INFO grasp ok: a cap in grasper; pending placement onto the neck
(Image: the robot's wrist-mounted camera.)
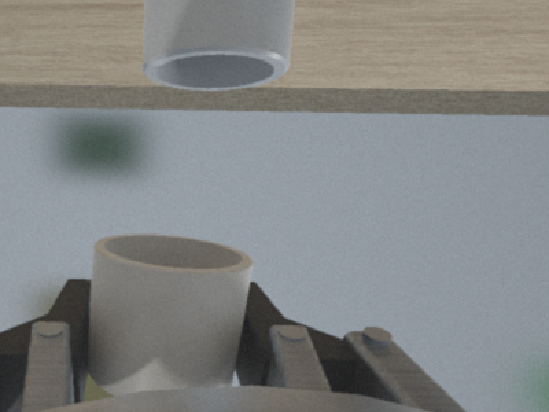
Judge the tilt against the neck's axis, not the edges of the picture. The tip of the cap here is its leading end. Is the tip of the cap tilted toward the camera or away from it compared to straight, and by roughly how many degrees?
Toward the camera, 6°

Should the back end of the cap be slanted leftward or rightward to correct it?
It should be slanted rightward.

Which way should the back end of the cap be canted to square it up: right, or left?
It should be canted right.

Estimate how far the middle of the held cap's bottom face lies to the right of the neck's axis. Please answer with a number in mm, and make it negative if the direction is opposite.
-6

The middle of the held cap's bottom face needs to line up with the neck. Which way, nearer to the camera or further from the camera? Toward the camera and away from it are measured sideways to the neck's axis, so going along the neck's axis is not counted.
nearer

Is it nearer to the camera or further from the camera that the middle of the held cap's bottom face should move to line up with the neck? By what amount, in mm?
2 mm nearer

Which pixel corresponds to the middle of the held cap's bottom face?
[172, 249]

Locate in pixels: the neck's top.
[213, 73]

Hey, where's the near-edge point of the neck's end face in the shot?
[217, 50]

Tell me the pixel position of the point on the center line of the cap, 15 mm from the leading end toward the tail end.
[164, 317]

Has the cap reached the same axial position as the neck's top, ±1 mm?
no

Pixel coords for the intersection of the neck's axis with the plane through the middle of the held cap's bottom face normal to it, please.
[202, 252]

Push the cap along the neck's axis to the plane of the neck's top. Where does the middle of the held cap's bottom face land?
[181, 77]

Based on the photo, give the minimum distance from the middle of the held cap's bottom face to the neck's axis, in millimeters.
6
